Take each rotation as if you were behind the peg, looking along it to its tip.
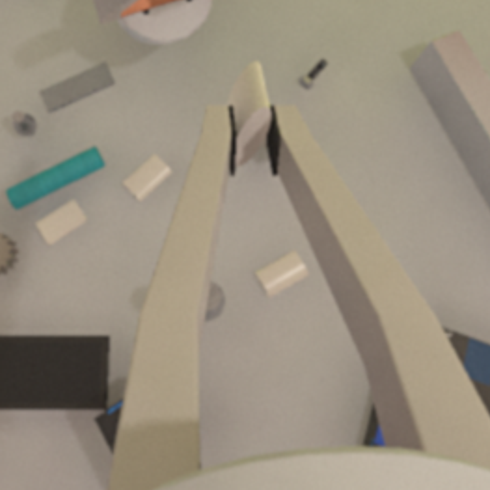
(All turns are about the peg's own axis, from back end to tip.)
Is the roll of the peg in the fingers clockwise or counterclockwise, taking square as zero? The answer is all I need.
clockwise
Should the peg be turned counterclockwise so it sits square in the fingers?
yes
